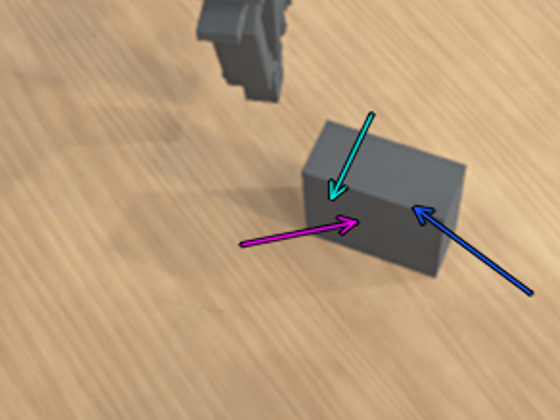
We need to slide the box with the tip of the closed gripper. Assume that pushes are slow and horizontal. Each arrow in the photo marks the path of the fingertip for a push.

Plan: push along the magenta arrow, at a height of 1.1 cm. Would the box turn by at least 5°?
Yes.
